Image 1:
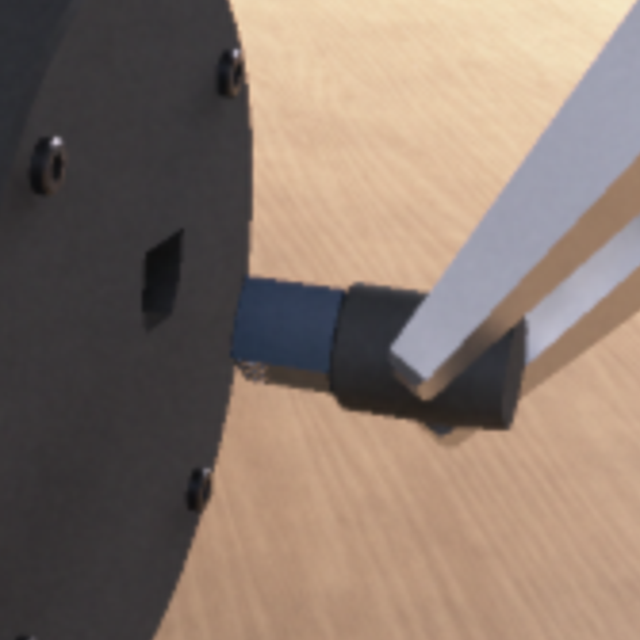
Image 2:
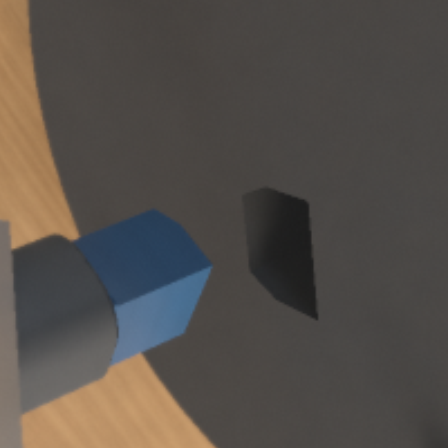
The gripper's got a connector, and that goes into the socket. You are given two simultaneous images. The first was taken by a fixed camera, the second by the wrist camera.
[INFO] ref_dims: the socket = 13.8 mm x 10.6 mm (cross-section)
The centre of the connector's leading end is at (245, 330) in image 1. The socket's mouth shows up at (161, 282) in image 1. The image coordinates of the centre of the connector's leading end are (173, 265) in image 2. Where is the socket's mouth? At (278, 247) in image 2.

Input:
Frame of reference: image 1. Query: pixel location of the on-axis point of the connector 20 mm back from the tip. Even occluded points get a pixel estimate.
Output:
(413, 355)
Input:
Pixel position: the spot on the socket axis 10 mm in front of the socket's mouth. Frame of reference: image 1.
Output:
(241, 294)
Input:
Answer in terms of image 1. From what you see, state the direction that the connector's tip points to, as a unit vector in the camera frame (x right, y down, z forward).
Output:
[-0.91, -0.14, 0.38]
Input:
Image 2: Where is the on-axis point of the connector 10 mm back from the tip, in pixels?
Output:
(96, 297)
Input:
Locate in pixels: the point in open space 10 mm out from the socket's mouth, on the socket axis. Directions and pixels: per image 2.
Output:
(204, 276)
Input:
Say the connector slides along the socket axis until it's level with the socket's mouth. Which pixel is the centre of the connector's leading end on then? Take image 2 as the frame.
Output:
(251, 234)
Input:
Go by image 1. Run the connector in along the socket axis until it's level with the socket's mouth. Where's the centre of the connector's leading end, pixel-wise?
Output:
(159, 317)
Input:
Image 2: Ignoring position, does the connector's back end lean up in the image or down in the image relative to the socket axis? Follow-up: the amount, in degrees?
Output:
1° down
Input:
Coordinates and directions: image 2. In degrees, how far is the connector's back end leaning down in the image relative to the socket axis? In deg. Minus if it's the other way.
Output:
1
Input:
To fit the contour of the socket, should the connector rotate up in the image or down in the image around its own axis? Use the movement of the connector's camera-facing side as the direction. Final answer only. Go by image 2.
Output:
Up
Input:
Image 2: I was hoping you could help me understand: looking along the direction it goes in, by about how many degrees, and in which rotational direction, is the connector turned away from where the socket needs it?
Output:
33° clockwise
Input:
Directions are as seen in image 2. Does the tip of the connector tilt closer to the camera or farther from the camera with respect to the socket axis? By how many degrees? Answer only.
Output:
1° closer
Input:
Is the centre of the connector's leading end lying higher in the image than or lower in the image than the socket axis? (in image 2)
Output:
Higher
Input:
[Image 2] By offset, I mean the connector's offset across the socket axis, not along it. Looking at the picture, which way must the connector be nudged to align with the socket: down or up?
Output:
Down
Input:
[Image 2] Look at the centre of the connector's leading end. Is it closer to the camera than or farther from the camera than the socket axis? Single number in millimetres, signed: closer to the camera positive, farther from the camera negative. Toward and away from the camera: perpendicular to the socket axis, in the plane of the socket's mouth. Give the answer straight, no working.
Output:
-4
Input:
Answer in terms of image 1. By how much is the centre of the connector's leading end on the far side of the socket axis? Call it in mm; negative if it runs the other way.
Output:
1
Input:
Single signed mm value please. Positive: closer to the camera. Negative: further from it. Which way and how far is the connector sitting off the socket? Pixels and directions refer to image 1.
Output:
-1
